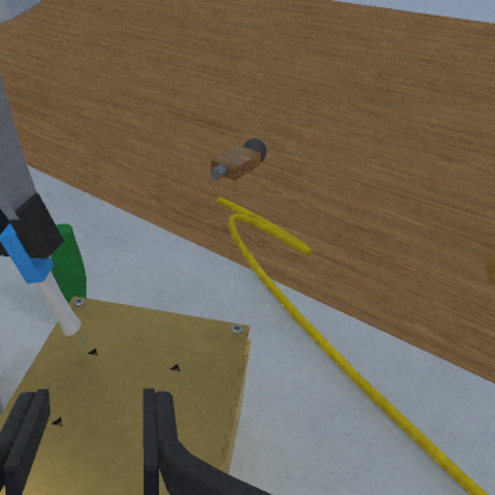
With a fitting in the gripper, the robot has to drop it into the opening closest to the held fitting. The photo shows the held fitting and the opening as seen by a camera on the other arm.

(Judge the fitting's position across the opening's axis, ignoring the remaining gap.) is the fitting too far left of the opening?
yes
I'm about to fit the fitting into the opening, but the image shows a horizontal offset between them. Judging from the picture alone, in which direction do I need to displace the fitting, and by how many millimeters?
Right, 4.3 mm.
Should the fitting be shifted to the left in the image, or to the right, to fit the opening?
It should be shifted to the right.
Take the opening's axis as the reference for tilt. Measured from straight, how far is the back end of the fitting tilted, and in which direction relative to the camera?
7°, away from the camera
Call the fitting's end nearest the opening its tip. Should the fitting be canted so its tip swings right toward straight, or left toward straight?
Left
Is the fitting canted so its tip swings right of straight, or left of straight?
Right
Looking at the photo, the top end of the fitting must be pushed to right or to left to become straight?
right
